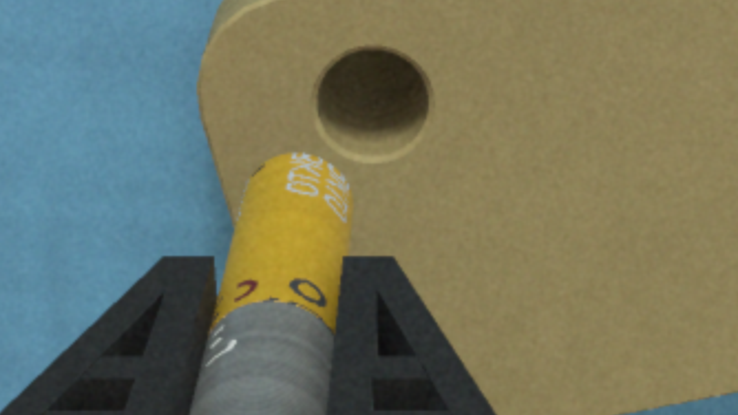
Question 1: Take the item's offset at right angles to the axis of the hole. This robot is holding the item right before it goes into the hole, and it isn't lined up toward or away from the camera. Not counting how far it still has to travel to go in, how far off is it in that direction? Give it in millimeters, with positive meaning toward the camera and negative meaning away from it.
-5.8 mm
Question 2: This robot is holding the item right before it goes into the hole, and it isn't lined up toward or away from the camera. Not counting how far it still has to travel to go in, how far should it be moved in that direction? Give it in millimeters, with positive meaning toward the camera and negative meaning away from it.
+5.8 mm
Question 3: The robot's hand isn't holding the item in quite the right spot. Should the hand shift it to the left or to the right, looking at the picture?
It should shift it to the right.
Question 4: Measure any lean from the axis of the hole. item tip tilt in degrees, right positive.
1.8
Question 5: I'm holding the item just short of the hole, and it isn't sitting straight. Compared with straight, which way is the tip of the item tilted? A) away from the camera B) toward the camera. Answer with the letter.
B
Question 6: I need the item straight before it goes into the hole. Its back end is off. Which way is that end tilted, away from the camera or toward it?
Away from the camera.
